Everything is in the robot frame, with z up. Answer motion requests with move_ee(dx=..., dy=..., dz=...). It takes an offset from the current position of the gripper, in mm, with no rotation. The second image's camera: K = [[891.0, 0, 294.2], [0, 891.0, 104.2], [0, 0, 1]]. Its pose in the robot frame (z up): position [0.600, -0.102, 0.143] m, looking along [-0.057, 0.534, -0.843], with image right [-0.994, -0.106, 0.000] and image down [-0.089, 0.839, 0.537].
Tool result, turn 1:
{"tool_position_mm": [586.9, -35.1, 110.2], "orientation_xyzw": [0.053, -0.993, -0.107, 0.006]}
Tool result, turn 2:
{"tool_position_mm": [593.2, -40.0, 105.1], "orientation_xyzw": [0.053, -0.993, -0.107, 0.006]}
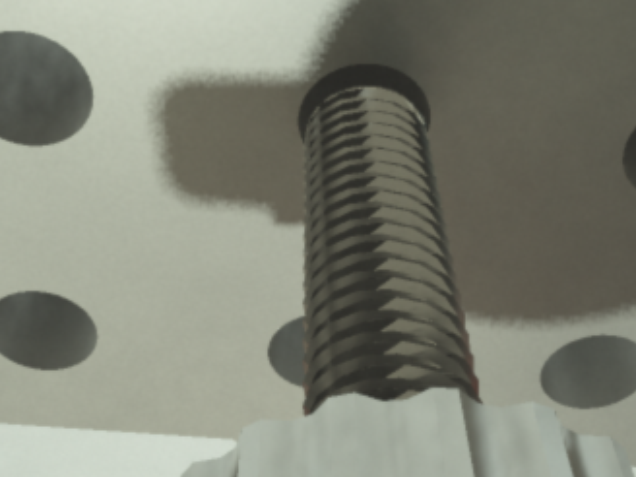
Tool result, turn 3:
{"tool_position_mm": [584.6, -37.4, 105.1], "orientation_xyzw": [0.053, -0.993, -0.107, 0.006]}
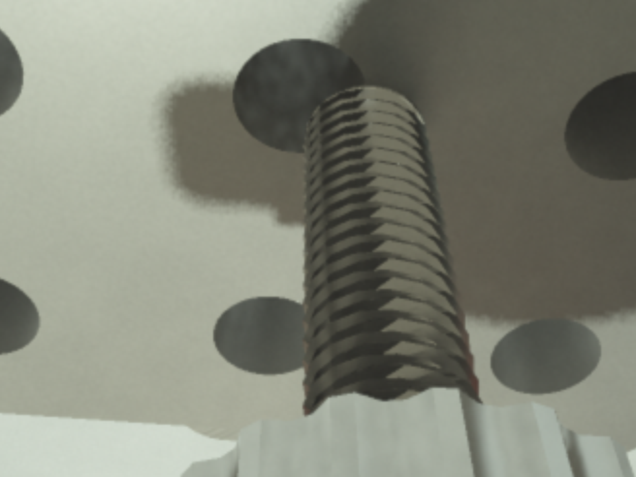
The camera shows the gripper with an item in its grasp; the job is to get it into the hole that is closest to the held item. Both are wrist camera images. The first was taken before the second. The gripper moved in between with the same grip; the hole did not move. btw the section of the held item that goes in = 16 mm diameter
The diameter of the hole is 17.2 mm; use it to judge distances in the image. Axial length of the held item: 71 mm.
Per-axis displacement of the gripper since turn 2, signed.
[-8.6, 2.6, 0.0]
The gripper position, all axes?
[584.6, -37.4, 105.1]
